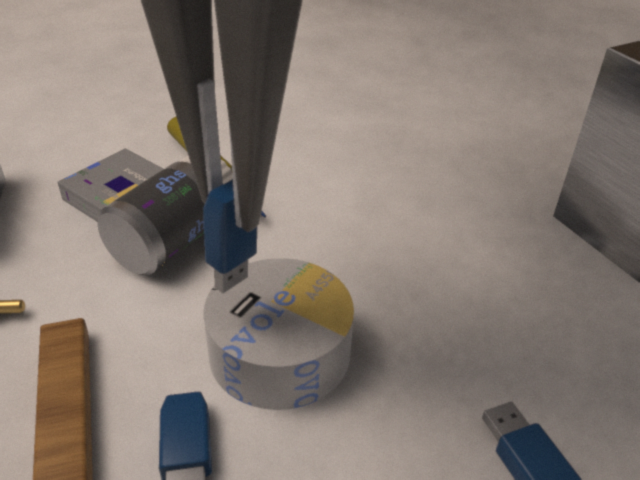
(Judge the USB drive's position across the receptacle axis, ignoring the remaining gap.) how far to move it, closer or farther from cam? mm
farther, 4.8 mm
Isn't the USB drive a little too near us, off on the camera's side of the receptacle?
Yes
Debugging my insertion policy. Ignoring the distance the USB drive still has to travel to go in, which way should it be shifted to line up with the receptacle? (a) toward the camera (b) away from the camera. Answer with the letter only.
b
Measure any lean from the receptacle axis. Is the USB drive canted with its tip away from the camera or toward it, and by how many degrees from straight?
Tip away from the camera, 2.6°
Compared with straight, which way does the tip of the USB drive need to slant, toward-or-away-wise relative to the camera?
Toward the camera
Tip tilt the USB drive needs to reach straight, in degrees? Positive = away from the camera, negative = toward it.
-2.6°
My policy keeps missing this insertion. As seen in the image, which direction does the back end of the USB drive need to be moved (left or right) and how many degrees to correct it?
Left, 3.3 degrees
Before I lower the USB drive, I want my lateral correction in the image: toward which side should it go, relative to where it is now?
The right.
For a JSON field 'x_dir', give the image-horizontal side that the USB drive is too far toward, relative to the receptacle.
left
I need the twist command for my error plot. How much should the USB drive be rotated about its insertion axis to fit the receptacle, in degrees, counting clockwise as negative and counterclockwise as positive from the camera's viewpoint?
9.6°
